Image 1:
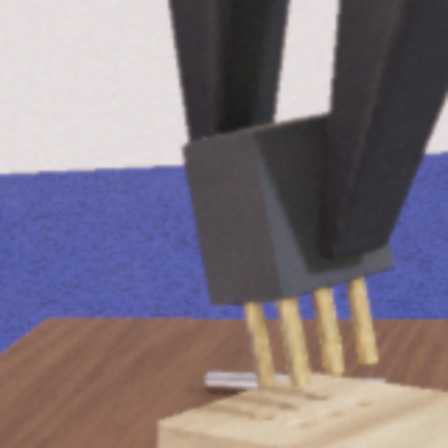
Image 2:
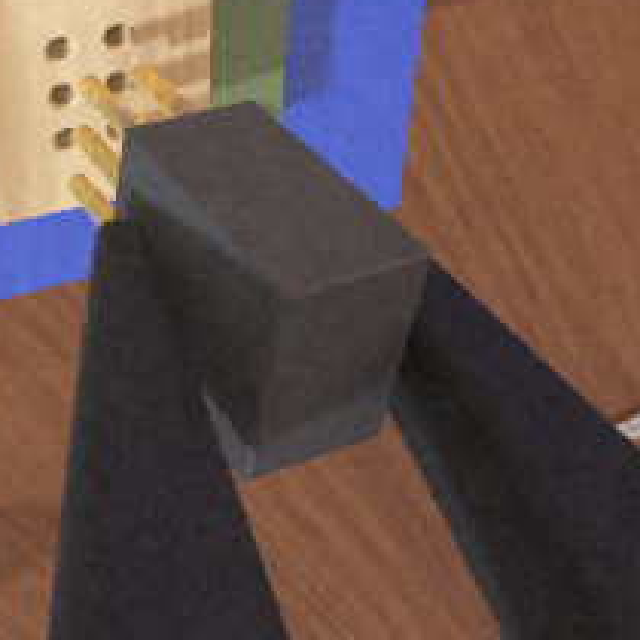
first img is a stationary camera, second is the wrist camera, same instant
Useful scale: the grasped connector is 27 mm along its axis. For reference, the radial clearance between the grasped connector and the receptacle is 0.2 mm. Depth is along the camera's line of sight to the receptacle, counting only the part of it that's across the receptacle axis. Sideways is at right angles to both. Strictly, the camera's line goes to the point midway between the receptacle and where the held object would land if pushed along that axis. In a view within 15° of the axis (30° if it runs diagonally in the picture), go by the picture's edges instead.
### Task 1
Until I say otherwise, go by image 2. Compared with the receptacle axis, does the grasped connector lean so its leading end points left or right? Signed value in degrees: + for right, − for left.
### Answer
-10.2
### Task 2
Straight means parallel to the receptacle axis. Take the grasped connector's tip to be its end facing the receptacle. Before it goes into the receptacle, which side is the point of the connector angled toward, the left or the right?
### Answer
It's angled toward the left.
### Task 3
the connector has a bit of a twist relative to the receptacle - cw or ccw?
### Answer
cw
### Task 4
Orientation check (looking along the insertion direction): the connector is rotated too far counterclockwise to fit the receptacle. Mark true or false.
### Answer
False
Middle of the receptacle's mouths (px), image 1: (311, 409)
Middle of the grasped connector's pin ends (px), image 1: (318, 373)
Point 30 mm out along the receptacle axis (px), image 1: (306, 127)
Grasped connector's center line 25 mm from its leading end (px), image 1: (276, 141)
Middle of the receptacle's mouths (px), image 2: (92, 90)
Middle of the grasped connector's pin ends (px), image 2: (108, 128)
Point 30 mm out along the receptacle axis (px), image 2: (262, 380)
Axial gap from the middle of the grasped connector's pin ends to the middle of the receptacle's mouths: 4 mm
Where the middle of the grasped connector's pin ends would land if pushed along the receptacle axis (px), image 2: (93, 102)
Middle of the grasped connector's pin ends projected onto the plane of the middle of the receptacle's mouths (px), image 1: (318, 406)
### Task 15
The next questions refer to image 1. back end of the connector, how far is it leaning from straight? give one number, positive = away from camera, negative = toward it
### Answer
+5.7°
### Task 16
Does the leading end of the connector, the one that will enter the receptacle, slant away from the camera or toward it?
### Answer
toward
